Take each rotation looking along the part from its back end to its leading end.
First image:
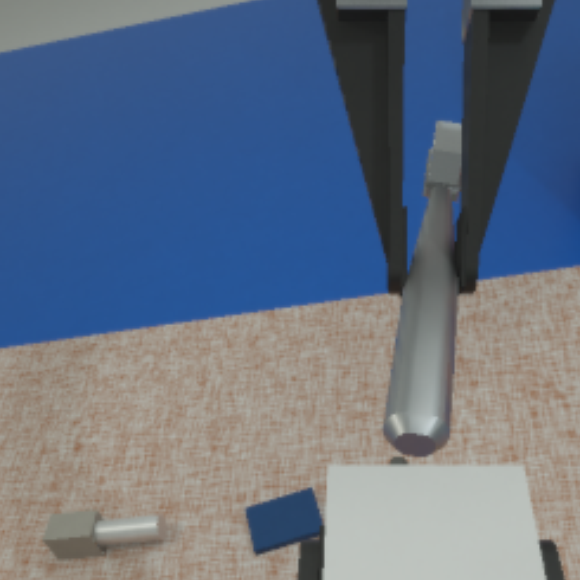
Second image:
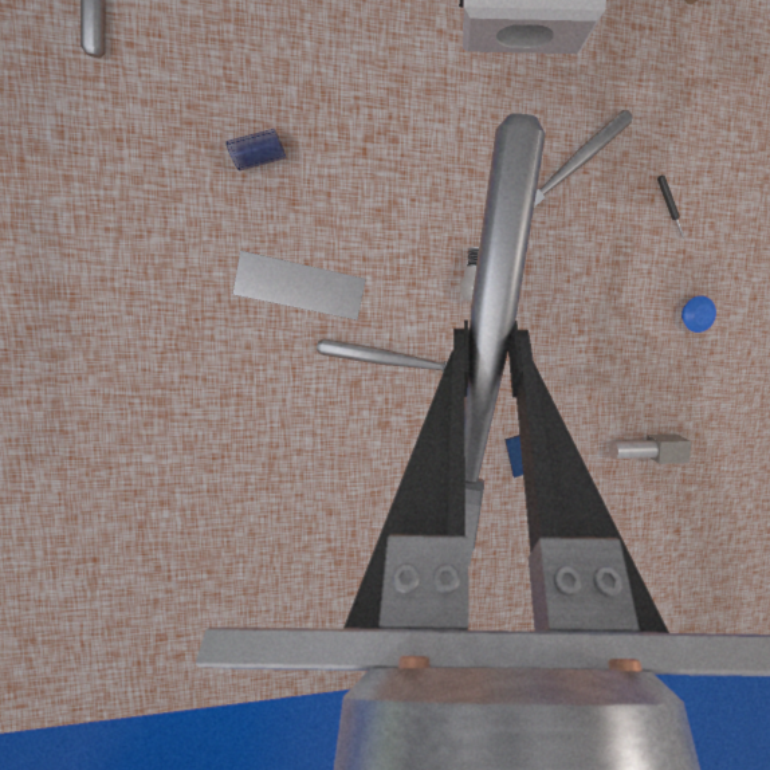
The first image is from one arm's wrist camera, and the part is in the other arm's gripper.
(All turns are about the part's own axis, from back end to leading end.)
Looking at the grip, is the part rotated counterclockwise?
yes
